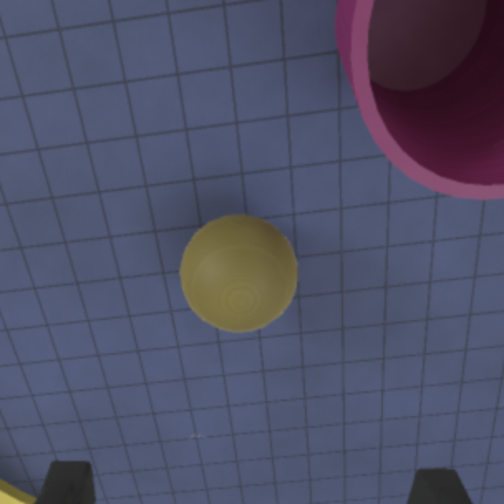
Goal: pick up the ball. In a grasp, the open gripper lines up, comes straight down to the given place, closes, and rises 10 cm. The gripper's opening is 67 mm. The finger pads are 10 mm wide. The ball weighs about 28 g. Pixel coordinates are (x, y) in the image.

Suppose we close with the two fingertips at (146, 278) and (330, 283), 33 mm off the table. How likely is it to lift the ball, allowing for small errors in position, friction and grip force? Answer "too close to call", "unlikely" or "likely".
too close to call
